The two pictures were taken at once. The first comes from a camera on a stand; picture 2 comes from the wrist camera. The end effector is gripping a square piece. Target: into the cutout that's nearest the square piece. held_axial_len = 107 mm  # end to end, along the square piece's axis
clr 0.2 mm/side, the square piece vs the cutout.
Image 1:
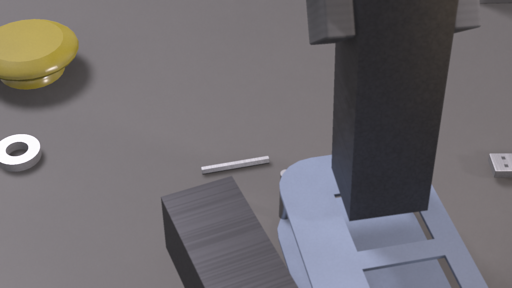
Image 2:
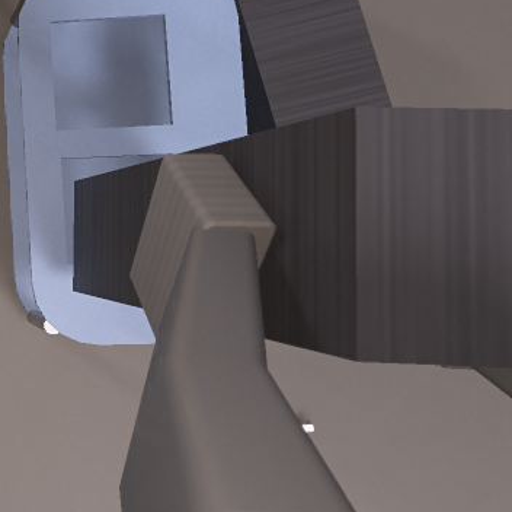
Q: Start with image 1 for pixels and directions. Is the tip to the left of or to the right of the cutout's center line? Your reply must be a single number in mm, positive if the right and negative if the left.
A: -3.6
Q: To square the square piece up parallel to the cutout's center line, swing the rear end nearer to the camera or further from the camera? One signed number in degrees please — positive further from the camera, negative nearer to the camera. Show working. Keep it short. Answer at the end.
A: If it were straight, the square piece would be seen about 46° from end-on
It's seen about 46° from end-on
Its rear end leans 46 - 46 = 0°
So: 0
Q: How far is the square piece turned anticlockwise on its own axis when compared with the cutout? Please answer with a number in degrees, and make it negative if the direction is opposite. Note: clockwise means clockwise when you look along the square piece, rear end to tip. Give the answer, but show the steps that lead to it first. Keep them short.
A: Across its tip, its midline runs from (339, 193) to (415, 183)
Matched to the cutout, that would run from (340, 195) to (414, 181)
So it's rolled about 4° clockwise
So: -4
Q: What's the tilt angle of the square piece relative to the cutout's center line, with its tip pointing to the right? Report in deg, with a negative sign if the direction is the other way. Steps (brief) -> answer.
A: Tip at (377, 188)
50 mm back along its center line: (386, 85)
If it were straight, that would be at (394, 86)
The difference has a component of 7.3 px to the left
At about 2.89 px/mm, that's 7.3 / 2.89 = 2.5 mm
Its rear end leans asin(2.5 / 50) = 3° that way, so its tip points to the right
So: 3
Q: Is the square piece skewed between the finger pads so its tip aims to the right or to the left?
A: right
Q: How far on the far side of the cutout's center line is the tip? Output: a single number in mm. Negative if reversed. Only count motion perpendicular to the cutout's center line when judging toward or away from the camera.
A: 7.4
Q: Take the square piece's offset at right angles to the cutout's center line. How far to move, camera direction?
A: 7.4 mm toward the camera.
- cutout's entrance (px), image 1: (382, 215)
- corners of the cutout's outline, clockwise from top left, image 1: (333, 194), (406, 183), (434, 238), (357, 251)
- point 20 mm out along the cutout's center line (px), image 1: (389, 179)
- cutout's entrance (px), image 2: (119, 209)
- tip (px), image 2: (130, 237)
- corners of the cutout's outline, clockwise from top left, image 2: (60, 158), (171, 153), (179, 261), (67, 264)
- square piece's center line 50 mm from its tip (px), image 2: (228, 237)
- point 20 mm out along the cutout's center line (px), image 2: (145, 204)
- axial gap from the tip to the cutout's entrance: 7.2 mm
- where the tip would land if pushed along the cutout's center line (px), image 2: (121, 238)
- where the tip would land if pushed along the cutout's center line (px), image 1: (375, 201)
